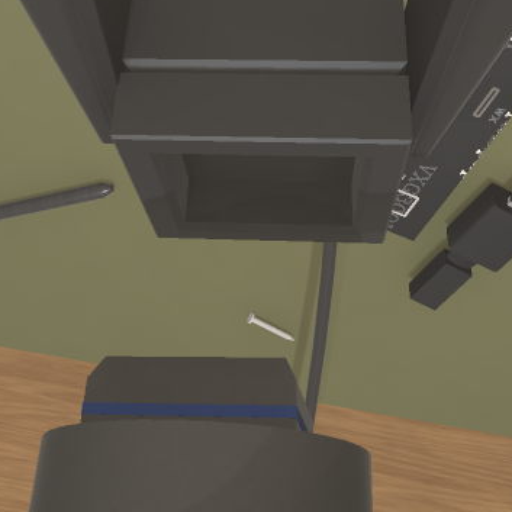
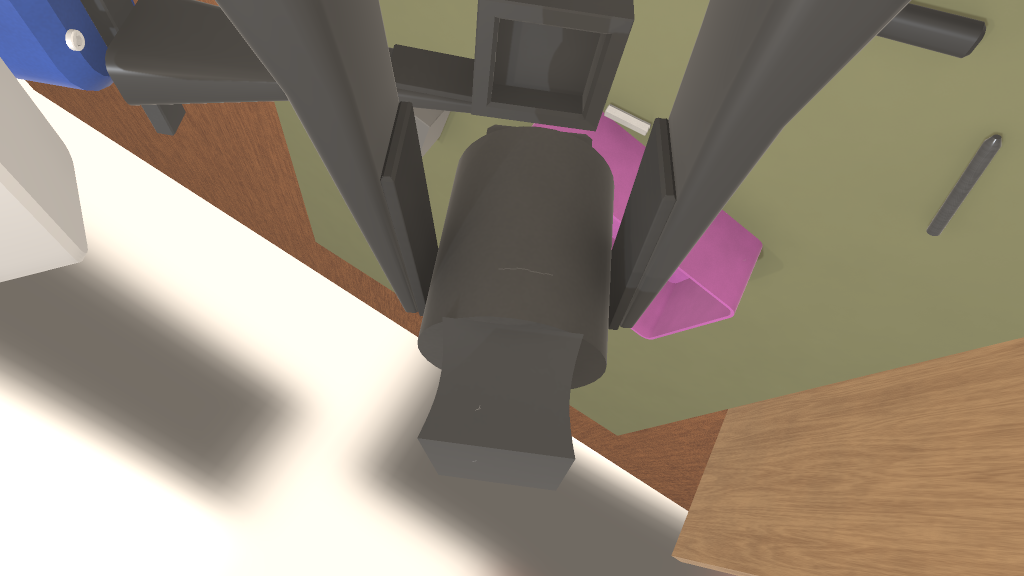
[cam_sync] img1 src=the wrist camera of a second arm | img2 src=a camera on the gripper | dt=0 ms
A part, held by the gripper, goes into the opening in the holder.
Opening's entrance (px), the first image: [264, 198]
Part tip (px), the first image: [211, 379]
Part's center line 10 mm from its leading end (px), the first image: [204, 471]
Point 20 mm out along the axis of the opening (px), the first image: [258, 352]
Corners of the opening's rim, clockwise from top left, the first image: [158, 156], [365, 160], [352, 232], [184, 228]
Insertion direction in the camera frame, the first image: [0.05, -0.86, 0.50]
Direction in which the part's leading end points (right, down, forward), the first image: [0.04, -0.83, 0.55]
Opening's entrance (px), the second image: [544, 73]
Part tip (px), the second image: [537, 160]
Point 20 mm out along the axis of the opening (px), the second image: [540, 133]
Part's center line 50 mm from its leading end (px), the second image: [511, 358]
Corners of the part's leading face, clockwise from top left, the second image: [495, 124], [586, 134], [575, 192], [495, 183]
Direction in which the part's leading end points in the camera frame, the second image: [0.12, -0.87, 0.48]
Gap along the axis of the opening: 23.2 mm
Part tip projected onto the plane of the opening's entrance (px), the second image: [542, 91]
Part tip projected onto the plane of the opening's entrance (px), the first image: [223, 198]
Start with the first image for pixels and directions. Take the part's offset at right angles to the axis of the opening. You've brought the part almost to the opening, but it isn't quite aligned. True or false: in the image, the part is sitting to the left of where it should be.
True
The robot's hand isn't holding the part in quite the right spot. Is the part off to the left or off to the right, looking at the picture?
It's off to the left.
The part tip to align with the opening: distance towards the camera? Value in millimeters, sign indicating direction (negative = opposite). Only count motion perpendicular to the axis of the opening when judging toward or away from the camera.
0.9
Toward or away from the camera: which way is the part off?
Away from the camera
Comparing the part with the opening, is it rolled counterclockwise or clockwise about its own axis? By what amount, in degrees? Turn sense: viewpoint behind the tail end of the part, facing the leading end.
Counterclockwise, 5°
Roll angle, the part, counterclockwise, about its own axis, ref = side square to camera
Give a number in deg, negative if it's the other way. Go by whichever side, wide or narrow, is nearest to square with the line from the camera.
12
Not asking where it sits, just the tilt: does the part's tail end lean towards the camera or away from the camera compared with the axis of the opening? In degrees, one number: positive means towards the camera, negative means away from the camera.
3
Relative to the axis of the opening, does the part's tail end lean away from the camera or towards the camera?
Towards
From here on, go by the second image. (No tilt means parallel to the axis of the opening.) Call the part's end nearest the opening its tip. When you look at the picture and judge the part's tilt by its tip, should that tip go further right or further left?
The tip should go further left.
